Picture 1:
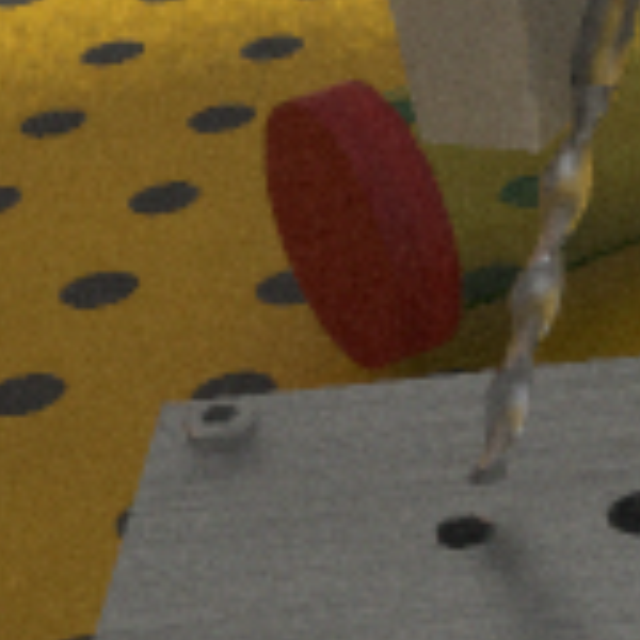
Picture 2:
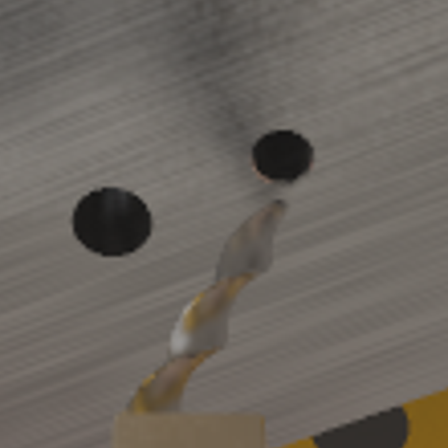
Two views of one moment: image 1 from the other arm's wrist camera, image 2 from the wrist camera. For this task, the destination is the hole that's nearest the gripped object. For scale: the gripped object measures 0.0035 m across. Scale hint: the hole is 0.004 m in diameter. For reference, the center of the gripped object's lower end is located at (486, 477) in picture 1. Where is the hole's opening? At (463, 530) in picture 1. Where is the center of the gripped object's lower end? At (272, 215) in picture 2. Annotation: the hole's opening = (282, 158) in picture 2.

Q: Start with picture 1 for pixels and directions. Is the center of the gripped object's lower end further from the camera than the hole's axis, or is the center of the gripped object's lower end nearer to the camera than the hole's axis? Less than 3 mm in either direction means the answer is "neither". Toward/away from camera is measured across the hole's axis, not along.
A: neither
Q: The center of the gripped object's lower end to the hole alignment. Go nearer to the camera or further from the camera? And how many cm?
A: Nearer, 0.23 cm
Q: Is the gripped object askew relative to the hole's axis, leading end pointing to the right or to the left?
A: Left
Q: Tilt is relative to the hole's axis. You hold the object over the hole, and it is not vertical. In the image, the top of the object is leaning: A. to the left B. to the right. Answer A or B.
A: B
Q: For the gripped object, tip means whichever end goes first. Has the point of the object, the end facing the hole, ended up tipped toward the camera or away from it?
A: Away from it
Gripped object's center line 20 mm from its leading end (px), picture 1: (550, 239)
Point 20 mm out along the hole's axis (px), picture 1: (424, 281)
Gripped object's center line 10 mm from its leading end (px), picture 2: (221, 300)
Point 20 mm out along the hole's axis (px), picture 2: (284, 314)
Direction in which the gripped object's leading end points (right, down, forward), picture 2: [0.33, -0.58, 0.75]
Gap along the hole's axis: 0.26 cm
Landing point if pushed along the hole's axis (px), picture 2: (272, 196)
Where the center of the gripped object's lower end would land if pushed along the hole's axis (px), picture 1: (491, 508)
